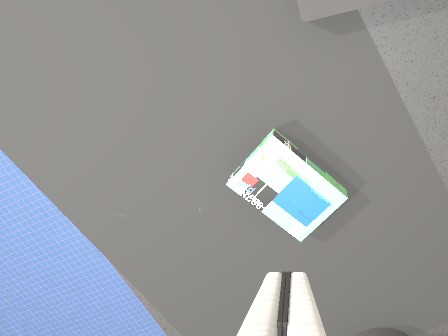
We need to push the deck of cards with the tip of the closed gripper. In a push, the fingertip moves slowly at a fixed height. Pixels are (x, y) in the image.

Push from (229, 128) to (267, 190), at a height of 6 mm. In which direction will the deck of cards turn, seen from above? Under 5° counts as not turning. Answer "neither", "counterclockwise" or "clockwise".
counterclockwise

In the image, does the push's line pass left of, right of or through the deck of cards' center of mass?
Left of it
